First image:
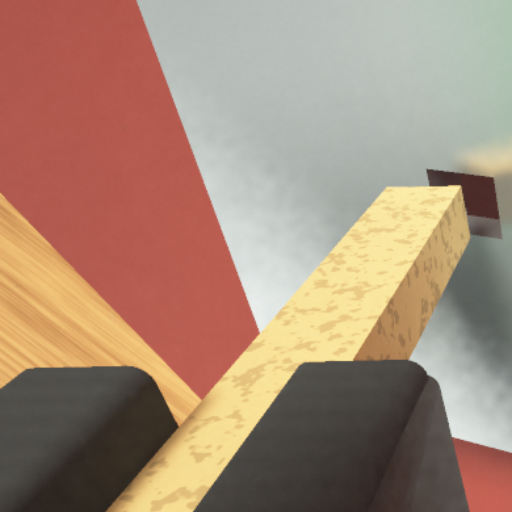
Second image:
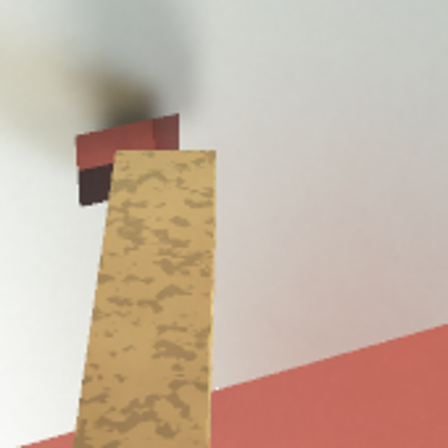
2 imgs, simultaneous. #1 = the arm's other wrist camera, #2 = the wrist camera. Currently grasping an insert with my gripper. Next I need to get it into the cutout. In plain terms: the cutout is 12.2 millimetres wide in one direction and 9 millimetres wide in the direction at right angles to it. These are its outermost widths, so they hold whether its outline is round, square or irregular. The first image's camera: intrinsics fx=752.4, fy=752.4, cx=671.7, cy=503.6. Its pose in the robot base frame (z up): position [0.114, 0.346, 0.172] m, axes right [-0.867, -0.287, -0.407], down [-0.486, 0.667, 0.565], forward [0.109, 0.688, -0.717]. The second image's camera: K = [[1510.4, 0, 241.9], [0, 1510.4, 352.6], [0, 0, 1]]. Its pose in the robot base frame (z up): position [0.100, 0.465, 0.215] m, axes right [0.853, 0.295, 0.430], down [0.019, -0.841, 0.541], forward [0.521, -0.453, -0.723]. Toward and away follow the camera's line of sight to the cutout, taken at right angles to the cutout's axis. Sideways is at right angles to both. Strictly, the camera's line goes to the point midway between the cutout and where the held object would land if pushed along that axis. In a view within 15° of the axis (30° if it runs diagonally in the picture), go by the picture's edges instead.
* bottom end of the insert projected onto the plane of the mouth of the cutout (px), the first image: (452, 202)
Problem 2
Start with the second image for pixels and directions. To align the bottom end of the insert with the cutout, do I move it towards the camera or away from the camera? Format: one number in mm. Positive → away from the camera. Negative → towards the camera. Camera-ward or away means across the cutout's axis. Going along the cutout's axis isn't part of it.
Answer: -1
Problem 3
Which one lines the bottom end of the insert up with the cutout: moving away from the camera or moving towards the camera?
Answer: towards
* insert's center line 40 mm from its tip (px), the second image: (148, 402)
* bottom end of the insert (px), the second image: (167, 179)
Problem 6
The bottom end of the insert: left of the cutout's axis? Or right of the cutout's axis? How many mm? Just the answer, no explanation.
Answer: right, 2 mm
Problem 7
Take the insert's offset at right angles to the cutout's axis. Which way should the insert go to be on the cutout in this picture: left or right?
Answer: left
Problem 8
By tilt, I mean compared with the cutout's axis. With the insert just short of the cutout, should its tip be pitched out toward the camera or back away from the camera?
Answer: Out toward the camera
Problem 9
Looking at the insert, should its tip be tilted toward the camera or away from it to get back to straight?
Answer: toward
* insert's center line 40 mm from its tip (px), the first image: (345, 338)
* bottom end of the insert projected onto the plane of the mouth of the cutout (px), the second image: (147, 157)
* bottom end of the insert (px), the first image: (429, 212)
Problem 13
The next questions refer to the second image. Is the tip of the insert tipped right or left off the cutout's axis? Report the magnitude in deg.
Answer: right, 20°
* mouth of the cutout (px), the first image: (464, 204)
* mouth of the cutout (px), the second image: (129, 160)
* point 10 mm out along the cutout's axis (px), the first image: (422, 223)
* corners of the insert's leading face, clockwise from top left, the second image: (116, 148), (215, 148), (216, 209), (119, 209)
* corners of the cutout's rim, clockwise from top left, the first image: (426, 168), (493, 177), (502, 239), (437, 229)
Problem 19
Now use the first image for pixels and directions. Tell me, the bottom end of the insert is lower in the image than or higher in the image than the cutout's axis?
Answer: higher
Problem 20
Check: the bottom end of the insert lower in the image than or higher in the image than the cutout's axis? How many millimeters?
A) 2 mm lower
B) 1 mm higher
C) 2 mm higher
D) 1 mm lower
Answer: B
